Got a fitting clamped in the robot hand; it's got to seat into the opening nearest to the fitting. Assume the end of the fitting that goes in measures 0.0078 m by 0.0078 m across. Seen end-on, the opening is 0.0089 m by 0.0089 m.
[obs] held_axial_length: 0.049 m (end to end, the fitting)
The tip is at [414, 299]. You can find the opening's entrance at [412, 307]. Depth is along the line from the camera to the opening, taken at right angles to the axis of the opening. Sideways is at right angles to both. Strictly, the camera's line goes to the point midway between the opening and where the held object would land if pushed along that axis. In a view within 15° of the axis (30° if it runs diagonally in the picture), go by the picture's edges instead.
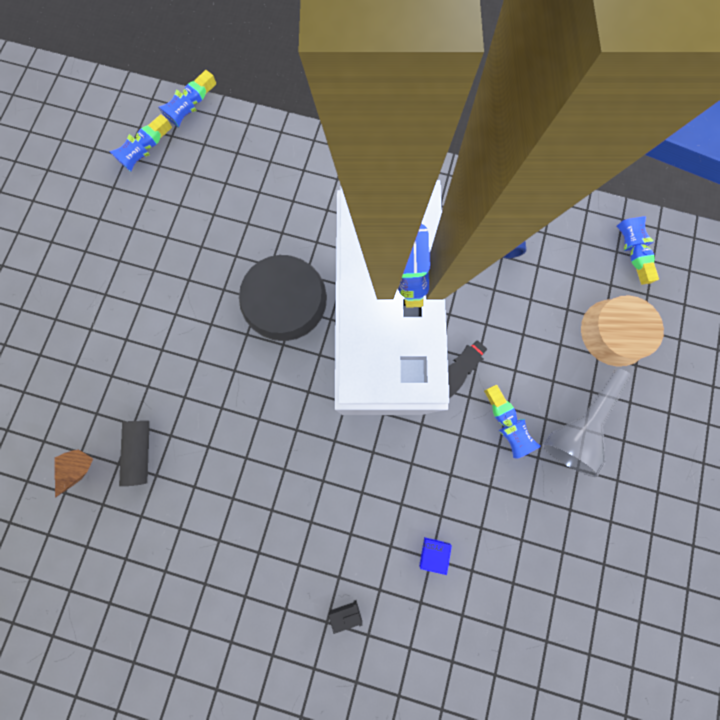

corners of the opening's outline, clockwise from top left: [402, 298], [421, 298], [422, 316], [403, 316]
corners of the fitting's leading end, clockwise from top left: [405, 291], [423, 290], [423, 307], [406, 307]
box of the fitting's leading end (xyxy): [405, 290, 423, 307]
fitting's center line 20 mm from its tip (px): [413, 282]
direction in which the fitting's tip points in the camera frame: [0.16, 0.17, 0.97]
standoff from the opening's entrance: 8 mm
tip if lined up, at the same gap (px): [414, 302]
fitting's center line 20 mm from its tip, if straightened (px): [421, 282]
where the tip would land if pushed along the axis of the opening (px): [412, 304]
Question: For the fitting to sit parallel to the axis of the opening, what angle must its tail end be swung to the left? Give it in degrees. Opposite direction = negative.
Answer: -9
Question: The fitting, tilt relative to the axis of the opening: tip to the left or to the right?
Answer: right
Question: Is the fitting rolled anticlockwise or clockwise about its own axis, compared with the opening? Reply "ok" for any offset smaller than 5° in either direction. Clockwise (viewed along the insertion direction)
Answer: ok
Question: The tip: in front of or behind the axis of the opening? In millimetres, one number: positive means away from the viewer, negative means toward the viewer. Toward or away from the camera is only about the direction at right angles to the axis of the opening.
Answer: 1
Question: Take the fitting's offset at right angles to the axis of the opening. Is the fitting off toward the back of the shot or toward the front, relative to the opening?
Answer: Toward the back
